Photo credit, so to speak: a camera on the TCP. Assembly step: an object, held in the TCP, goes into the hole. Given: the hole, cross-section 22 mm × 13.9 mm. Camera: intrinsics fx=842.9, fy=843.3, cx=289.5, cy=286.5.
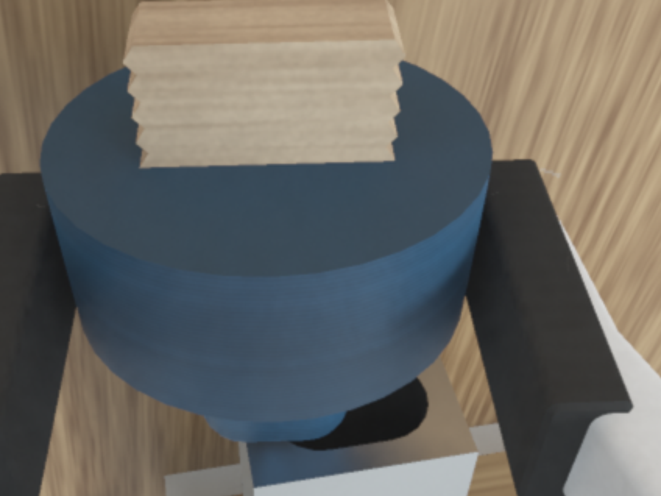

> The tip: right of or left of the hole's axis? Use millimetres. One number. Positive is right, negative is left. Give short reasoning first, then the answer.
Tip at [275, 407], hole at [348, 403]
Gap along the axis ≈ 0.7 mm
Pushed straight in, it lands at [275, 410]
Its miss has a component of 73.6 px left
Scale that way ≈ 7.33 px/mm
Offset = 73.6 / 7.33 = 10.0 mm
Answer: -10.0
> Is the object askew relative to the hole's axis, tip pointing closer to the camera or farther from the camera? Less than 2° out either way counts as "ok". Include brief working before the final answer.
If it were straight, the object would be seen about 37° from end-on
It's seen about 37° from end-on
Its rear end leans 37 - 37 = 0°
Answer: ok
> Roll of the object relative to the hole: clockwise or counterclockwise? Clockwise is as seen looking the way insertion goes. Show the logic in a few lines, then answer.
Across its tip, its midline runs from [207, 410] to [342, 405]
Matched to the hole, that would run from [208, 417] to [340, 398]
So it's rolled about 8° clockwise
Answer: Clockwise
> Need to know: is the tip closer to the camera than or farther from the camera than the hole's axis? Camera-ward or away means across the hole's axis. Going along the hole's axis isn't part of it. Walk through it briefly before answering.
Tip at [275, 407], hole at [348, 403]
Gap along the axis ≈ 0.7 mm
Pushed straight in, it lands at [275, 410]
Its miss has a component of 9.5 px closer to the camera
Scale that way ≈ 5.94 px/mm
Offset = 9.5 / 5.94 = 1.6 mm
Answer: Closer
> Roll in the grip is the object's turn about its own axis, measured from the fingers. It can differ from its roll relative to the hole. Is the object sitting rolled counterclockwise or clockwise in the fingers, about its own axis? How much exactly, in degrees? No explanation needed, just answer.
0°
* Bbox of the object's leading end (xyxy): [207, 376, 342, 441]
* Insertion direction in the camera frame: [0.01, 0.70, 0.71]
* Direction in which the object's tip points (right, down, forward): [0.01, 0.70, 0.71]
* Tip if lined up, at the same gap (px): [349, 400]
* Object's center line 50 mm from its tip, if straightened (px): [265, 84]
